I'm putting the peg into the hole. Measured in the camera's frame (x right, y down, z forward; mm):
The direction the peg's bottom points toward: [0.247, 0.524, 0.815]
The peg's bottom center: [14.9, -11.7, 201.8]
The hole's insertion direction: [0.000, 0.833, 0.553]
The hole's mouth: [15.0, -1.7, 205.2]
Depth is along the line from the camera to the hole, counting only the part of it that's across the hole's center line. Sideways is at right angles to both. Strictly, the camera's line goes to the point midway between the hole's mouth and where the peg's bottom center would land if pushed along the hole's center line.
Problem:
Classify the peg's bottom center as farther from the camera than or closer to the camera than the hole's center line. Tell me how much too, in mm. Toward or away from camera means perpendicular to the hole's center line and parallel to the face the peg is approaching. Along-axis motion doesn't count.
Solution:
2.7 mm farther
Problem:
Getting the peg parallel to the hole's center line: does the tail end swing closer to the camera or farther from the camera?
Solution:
farther
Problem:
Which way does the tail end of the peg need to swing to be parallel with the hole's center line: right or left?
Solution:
right
